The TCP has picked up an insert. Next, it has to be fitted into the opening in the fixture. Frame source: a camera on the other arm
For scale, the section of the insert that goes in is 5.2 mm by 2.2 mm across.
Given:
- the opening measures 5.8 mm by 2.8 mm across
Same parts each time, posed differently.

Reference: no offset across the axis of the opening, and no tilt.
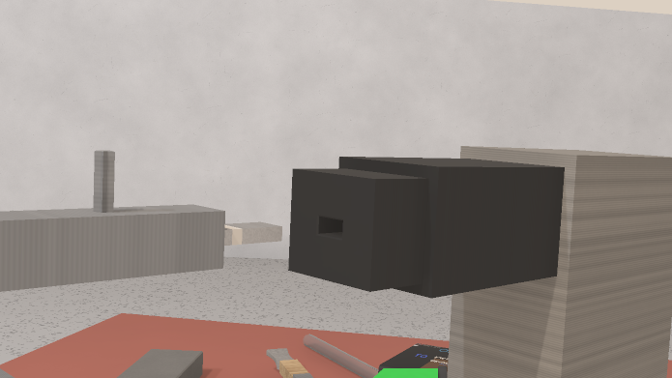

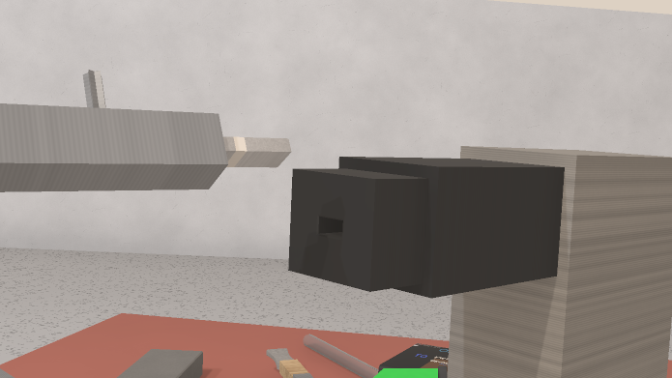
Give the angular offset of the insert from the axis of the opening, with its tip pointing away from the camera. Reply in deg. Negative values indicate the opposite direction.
-11
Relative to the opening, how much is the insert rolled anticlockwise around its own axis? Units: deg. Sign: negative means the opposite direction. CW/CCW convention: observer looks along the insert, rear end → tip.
30
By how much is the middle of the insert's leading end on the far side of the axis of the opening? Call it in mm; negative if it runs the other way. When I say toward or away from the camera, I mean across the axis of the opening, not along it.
-1
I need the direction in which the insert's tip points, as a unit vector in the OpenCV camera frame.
[0.79, -0.02, 0.62]
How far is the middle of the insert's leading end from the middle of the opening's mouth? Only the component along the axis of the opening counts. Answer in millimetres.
9 mm

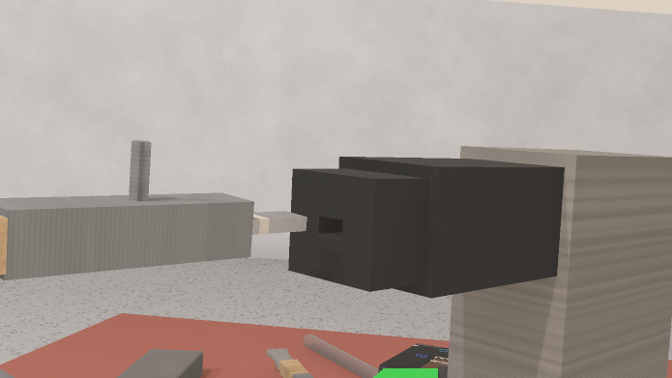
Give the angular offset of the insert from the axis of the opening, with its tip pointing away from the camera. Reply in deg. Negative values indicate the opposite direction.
0
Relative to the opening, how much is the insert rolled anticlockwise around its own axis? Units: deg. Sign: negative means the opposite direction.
-3
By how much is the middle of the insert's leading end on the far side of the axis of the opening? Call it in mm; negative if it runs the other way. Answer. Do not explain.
0
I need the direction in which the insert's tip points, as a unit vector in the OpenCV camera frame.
[0.65, -0.02, 0.76]
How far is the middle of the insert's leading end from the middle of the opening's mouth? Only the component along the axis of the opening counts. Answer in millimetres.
6 mm

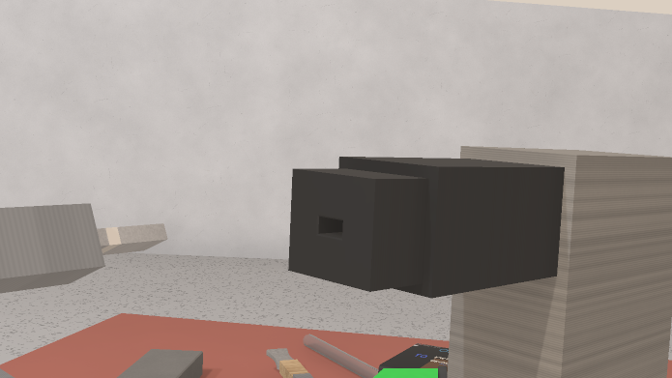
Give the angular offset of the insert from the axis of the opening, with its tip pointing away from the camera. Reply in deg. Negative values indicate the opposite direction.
8
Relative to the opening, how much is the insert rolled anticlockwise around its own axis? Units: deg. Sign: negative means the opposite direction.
24
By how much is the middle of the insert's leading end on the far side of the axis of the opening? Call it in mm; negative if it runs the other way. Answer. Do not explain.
1
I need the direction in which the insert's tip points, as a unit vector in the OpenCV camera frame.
[0.54, -0.04, 0.84]
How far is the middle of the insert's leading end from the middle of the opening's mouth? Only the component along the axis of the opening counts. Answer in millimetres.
28 mm

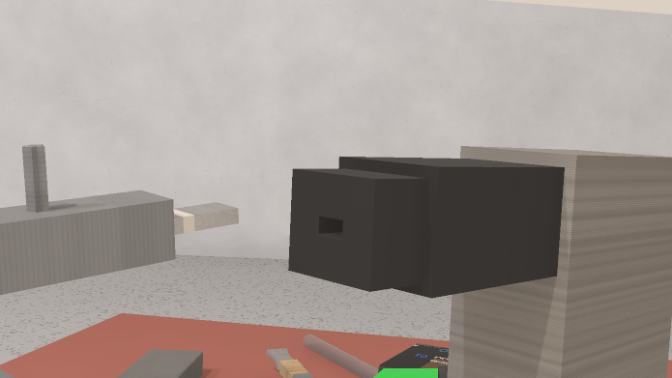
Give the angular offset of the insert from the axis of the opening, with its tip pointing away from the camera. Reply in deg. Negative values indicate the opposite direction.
0
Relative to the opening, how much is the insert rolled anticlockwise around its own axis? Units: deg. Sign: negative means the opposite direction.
-3
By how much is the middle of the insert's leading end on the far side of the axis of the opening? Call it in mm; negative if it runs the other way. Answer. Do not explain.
-1
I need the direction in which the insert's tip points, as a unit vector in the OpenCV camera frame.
[0.64, -0.13, 0.75]
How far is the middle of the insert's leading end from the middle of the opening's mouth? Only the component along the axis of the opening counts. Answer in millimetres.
18 mm

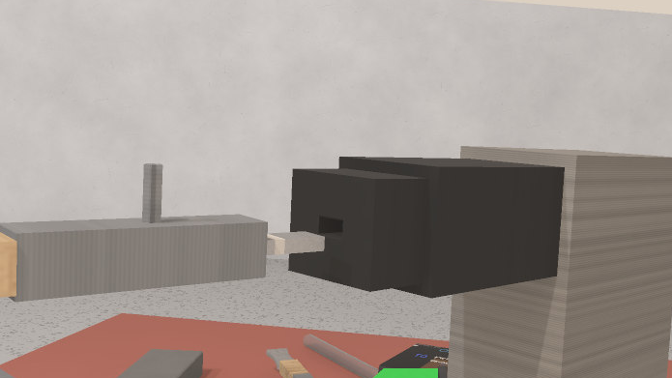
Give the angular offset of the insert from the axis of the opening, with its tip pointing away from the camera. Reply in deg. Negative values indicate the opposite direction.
-5
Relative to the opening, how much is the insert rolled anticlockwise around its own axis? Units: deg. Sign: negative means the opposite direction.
-1
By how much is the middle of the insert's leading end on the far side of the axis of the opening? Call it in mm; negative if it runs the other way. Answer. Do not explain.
-2
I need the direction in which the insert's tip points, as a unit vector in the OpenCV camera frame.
[0.72, -0.02, 0.69]
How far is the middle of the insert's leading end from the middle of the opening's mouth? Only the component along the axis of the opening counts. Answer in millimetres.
5 mm

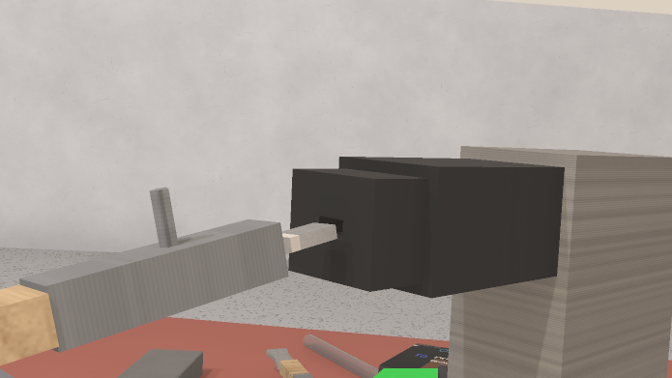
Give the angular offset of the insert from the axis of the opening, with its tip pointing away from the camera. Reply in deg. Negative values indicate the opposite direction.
-3
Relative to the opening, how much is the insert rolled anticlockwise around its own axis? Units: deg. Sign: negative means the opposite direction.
4
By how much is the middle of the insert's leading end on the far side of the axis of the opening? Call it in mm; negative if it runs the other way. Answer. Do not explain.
-3
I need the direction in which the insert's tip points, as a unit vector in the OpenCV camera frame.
[0.67, -0.20, 0.72]
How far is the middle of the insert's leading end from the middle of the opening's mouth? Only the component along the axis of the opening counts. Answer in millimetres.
3 mm

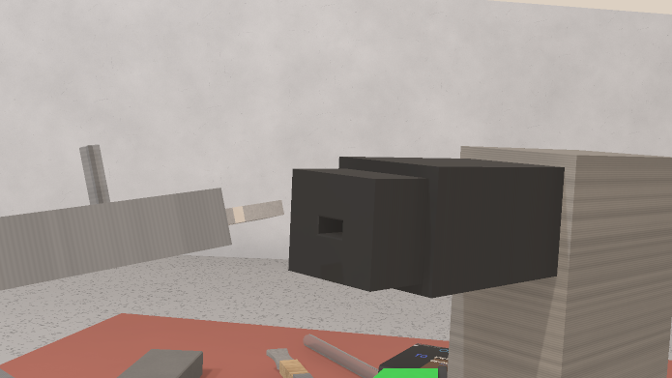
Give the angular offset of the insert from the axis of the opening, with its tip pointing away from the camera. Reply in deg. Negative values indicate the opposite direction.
1
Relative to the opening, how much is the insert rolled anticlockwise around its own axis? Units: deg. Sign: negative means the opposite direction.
14
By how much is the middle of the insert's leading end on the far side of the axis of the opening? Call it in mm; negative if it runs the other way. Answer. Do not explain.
0
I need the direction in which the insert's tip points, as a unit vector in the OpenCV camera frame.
[0.63, -0.12, 0.76]
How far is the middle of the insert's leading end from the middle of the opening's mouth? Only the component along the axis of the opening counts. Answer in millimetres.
11 mm
